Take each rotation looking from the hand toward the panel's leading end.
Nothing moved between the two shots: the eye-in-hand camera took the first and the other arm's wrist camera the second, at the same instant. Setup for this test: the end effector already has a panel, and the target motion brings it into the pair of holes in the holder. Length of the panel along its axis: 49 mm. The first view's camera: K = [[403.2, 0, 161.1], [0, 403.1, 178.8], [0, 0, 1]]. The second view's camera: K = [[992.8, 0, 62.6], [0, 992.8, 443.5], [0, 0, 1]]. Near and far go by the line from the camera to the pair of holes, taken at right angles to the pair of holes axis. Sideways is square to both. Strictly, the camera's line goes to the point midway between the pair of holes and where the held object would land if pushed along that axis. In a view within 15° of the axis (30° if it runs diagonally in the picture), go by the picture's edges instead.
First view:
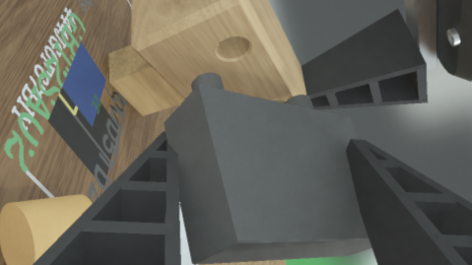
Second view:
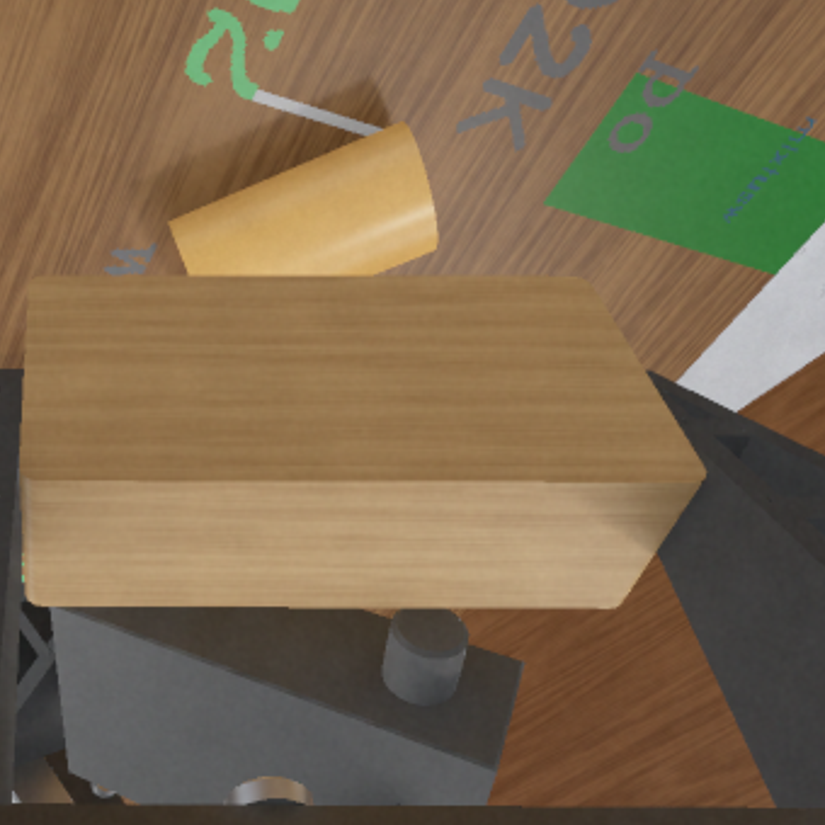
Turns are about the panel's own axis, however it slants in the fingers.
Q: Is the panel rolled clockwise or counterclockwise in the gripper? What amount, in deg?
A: Clockwise, 27.8°
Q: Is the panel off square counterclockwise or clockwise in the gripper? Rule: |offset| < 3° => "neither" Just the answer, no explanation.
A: Clockwise
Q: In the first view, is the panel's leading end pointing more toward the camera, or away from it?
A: Away
